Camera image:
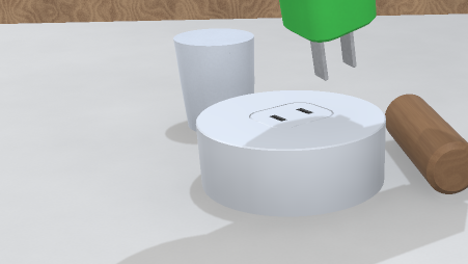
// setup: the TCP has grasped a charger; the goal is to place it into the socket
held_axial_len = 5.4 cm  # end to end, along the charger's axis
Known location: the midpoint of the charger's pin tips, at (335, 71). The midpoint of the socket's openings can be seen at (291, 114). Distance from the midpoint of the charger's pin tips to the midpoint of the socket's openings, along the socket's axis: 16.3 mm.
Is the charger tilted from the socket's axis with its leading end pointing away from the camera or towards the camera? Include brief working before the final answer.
If it were straight, the charger would be seen about 76° from end-on
It's seen about 63° from end-on
Its upper end leans 76 - 63 = 13° towards the camera, so its leading end points away from the camera
Answer: away
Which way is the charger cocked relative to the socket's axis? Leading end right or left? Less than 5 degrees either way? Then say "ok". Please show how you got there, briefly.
Leading end at (335, 71)
20 mm back along its center line: (329, 18)
If it were straight, that would be at (335, 13)
The difference has a component of 6.6 px left
At about 2.89 px/mm, that's 6.6 / 2.89 = 2.3 mm
Its upper end leans asin(2.3 / 20) = 7° that way, so its leading end points right
Answer: right
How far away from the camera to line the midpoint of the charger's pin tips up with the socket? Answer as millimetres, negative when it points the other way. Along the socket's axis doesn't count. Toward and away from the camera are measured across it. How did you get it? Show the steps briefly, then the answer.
Leading end at (335, 71), socket at (291, 114)
Gap along the axis ≈ 16.3 mm
Pushed straight in, it lands at (336, 115)
Its miss has a component of 1.5 px towards the camera
Scale that way ≈ 0.83 px/mm
Offset = 1.5 / 0.83 = 1.8 mm
Answer: 1.8
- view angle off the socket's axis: 72 degrees
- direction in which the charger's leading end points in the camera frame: [0.10, 0.72, 0.68]
